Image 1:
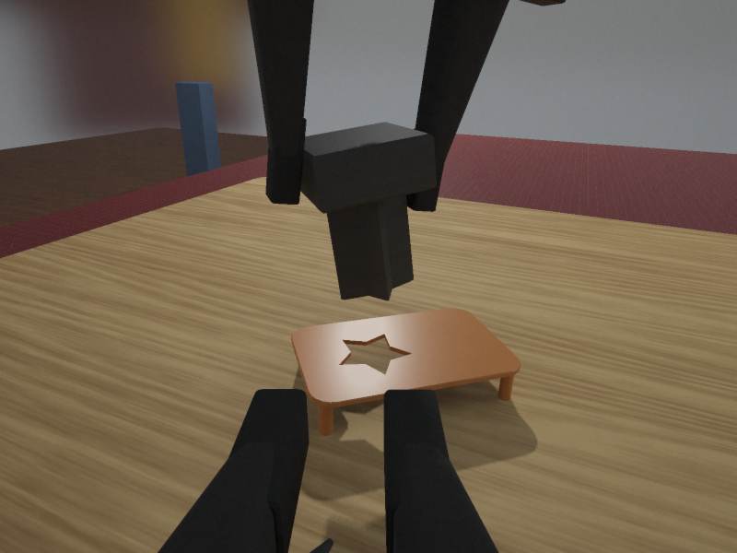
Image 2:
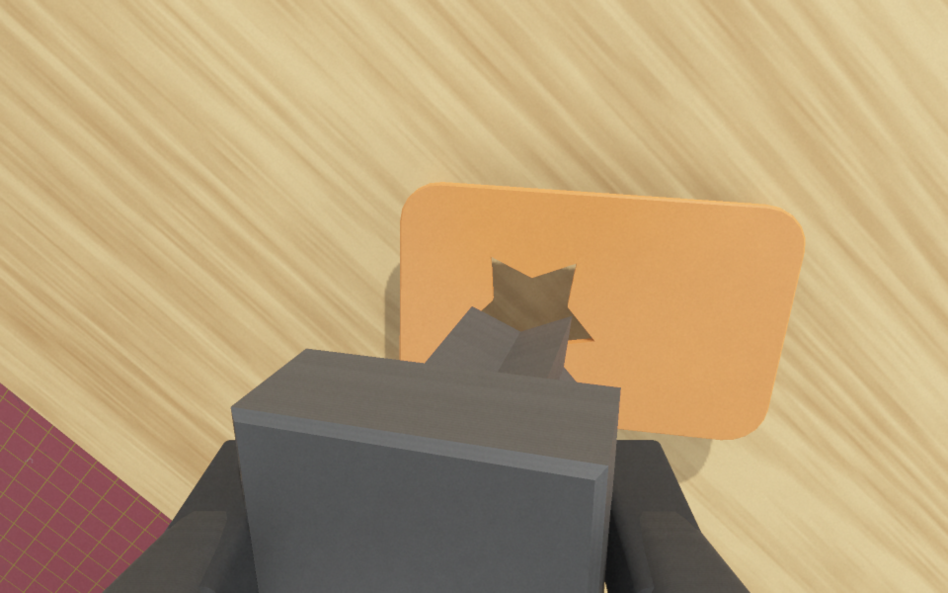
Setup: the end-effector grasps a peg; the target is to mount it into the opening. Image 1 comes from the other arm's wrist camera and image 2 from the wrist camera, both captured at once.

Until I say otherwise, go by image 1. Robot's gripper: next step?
Tilt the peg's rear end 8° right and 2° farther from the camera, pivoting on its tip. Roll it 3° clockwise, as seen from its rear end. Then slide it straight in.
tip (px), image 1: (374, 286)
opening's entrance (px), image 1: (372, 352)
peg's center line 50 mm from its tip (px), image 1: (356, 151)
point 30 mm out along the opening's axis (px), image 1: (374, 283)
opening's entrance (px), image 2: (529, 314)
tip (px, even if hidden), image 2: (520, 372)
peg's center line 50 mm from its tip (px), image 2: (423, 568)
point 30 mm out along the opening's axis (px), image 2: (519, 377)
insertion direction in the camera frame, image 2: [0.13, -0.34, 0.93]
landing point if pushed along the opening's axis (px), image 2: (529, 313)
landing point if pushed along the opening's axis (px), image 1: (372, 352)
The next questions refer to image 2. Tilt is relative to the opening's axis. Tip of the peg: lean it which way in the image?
Left
